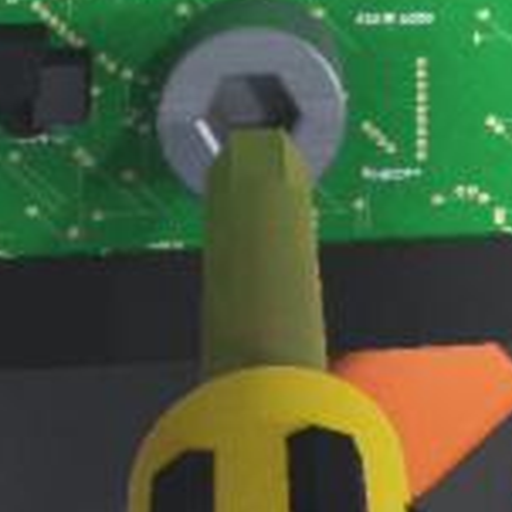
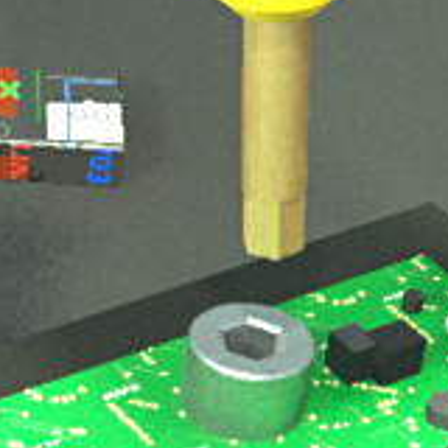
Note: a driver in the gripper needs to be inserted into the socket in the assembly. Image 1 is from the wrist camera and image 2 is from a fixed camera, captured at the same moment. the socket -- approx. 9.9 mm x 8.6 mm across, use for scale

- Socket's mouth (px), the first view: (251, 120)
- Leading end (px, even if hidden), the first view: (257, 167)
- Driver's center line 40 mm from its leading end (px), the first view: (267, 469)
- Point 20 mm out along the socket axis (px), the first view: (245, 198)
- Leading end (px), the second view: (273, 246)
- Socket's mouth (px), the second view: (252, 339)
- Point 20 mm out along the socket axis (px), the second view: (269, 230)
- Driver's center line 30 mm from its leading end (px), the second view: (276, 61)
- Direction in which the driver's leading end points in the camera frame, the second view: [0.06, 0.84, 0.54]
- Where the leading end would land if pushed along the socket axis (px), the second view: (256, 349)
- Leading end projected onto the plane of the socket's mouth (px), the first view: (261, 96)
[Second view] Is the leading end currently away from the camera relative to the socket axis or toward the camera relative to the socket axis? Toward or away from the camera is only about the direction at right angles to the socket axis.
Toward
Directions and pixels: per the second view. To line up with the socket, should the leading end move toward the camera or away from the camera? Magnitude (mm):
Away, 2.5 mm
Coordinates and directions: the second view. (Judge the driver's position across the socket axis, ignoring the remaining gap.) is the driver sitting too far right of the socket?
yes
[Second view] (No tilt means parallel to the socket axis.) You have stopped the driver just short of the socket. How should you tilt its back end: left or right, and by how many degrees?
Right, 7°
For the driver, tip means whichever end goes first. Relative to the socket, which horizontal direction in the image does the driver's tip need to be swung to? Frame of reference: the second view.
Left
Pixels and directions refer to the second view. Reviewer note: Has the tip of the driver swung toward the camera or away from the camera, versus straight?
The tip has swung 5° toward the camera.
